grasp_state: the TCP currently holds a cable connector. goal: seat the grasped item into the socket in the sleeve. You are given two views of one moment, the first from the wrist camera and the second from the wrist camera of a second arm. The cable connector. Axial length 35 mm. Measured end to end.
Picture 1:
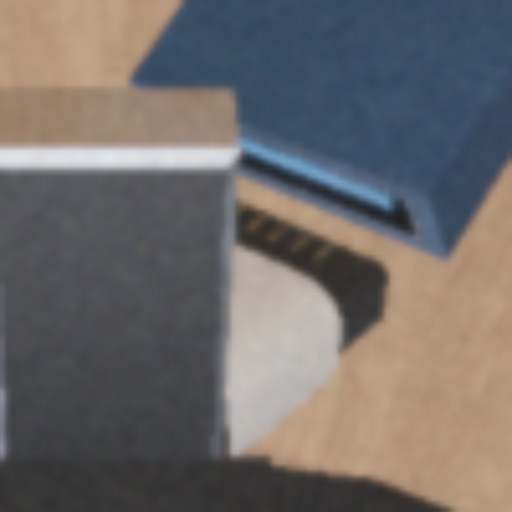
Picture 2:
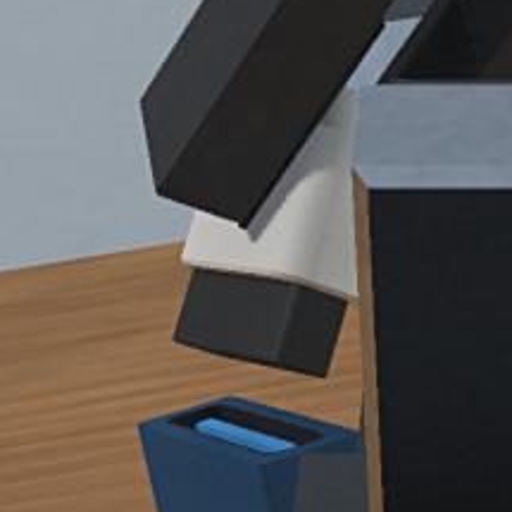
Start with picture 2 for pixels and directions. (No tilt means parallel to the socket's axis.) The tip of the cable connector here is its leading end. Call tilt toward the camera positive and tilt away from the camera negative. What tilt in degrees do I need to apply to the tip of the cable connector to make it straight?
-14°
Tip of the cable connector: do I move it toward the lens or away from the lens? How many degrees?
Away from the lens, 14°
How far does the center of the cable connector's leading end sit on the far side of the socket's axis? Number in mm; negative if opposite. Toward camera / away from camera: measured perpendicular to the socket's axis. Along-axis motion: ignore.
-2.1
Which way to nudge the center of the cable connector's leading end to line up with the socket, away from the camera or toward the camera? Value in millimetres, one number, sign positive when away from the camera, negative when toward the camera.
2.1
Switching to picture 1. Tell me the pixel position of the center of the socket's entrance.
(284, 168)
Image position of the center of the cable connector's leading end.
(259, 238)
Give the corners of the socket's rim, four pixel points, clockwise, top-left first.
(155, 101), (406, 201), (420, 239), (176, 139)
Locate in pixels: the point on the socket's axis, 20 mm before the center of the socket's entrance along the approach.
(187, 317)
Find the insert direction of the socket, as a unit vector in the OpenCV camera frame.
[0.54, -0.82, 0.21]
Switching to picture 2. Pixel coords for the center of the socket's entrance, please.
(243, 427)
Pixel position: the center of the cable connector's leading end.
(245, 359)
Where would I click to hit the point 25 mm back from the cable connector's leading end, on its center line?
(302, 168)
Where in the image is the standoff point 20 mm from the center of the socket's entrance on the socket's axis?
(210, 275)
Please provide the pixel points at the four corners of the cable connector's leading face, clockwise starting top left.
(167, 340), (274, 362), (330, 380), (220, 356)
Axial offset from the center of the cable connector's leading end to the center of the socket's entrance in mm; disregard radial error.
9.0 mm
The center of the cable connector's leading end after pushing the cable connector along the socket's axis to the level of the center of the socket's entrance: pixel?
(260, 428)
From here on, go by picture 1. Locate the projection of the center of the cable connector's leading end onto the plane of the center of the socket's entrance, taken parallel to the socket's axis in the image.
(302, 171)
